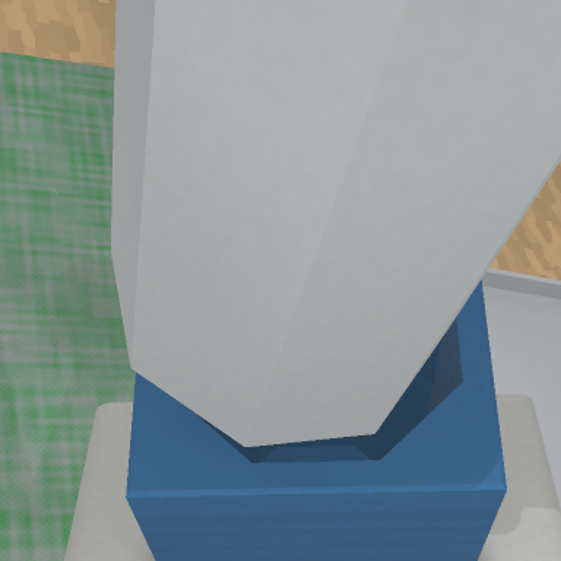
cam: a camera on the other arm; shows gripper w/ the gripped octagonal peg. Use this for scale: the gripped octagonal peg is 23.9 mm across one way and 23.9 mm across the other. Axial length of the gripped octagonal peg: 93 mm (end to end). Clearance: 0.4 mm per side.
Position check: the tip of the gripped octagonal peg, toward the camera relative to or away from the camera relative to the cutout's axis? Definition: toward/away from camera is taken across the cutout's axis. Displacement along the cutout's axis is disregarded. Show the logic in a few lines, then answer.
Leading end at [278, 299], cutout at [313, 334]
Gap along the axis ≈ 7.4 mm
Pushed straight in, it lands at [283, 356]
Its miss has a component of 20.8 px toward the camera
Scale that way ≈ 9.75 px/mm
Offset = 20.8 / 9.75 = 2.1 mm
=> toward
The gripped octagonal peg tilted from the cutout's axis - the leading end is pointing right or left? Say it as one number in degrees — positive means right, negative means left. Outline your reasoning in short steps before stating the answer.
Leading end at [278, 299]
20 mm back along its center line: [346, 93]
If it were straight, that would be at [261, 67]
The difference has a component of 83.5 px right
At about 17.94 px/mm, that's 83.5 / 17.94 = 4.7 mm
Its back end leans asin(4.7 / 20) = 14° that way, so its leading end points left
=> -14
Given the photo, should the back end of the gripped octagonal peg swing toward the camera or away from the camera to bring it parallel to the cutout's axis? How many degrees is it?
away, 5°
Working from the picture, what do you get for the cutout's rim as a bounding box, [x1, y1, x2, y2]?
[166, 222, 461, 462]
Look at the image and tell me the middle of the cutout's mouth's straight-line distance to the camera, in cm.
7.7 cm
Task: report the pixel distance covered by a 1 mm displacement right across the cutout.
11.7
